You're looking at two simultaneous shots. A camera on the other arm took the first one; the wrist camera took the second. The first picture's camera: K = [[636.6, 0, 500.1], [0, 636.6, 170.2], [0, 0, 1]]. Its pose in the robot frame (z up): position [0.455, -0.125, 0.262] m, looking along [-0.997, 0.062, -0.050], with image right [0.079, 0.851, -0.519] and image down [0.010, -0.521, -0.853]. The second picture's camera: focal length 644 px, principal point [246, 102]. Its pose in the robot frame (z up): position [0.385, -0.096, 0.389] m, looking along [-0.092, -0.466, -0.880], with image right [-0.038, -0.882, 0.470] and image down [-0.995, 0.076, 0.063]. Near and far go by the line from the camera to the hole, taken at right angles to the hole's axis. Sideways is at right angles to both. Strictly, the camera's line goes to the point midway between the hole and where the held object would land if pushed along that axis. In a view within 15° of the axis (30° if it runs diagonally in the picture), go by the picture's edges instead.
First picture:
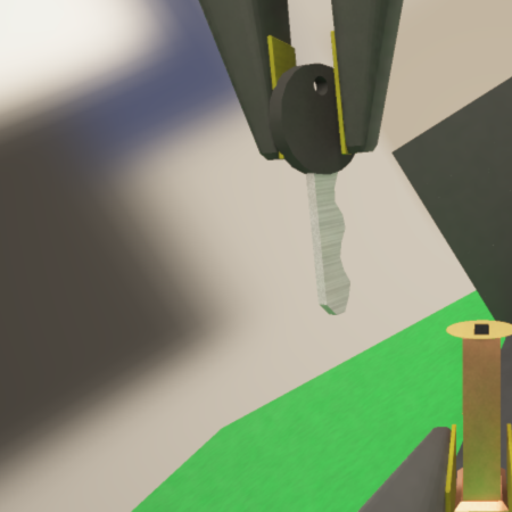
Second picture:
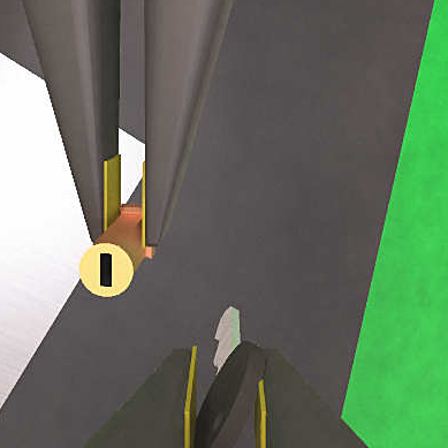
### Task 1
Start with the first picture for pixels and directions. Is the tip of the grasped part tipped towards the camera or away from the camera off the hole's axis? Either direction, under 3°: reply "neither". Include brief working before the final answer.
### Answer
If it were straight, the grasped part would be seen about 77° from end-on
It's seen about 76° from end-on
Its back end leans 77 - 76 = 1° towards the camera, so its tip points away from the camera
Final answer: neither
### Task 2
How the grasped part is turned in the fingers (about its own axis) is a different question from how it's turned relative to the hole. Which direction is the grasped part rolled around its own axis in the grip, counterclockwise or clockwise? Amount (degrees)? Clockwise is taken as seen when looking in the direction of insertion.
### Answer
29° clockwise
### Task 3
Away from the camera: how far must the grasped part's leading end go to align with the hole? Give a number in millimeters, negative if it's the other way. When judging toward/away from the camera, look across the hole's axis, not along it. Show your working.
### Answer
The first picture: tip at [337, 313], hole at [481, 329]
The second picture: tip at [226, 317], hole at [106, 270]
Let g be the gap along the axis, d the offset away from the first picture's camera, and s the offset to the right in the first picture
s ≈ -29.4 mm
In the first picture it looks 3.5 mm out along the axis: 0.97 g + 0.25 d + 0.03 s = 3.5
In the second picture it looks 31.3 mm across the axis (right is positive): 0.69 d - 0.72 s = 31.3
Solving: g = 0.7 mm, d = 14.7 mm
Final answer: -14.7
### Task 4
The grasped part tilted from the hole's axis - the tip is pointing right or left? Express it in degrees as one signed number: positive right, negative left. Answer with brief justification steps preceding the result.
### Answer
Tip at [337, 313]
50 mm back along its center line: [314, 79]
If it were straight, that would be at [336, 79]
The difference has a component of 21.2 px left
At about 4.86 px/mm, that's 21.2 / 4.86 = 4.4 mm
Its back end leans asin(4.4 / 50) = 5° that way, so its tip points right
Final answer: +5
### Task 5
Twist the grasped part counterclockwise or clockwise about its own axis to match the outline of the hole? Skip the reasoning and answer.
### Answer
counterclockwise
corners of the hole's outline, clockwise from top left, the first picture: [474, 323], [488, 323], [489, 335], [473, 335]
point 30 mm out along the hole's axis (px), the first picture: [481, 178]
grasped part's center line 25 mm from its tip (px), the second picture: [226, 363]
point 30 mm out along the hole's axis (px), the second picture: [66, 320]
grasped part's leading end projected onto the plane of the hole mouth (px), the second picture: [227, 315]
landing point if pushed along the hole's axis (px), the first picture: [337, 317]
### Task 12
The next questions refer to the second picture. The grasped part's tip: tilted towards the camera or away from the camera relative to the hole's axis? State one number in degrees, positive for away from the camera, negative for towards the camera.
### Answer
+4
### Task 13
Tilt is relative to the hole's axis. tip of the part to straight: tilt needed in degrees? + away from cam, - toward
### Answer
-4°
